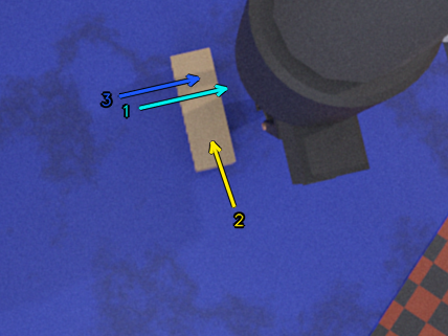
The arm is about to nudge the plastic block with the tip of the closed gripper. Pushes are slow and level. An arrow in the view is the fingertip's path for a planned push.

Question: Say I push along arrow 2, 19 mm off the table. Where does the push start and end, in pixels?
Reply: From (234, 205) to (212, 143)

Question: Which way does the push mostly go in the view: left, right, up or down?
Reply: up

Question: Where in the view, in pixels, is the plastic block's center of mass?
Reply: (202, 112)

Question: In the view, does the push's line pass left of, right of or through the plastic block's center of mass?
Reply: Through it

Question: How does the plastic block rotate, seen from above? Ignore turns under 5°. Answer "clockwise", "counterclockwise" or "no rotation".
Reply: no rotation
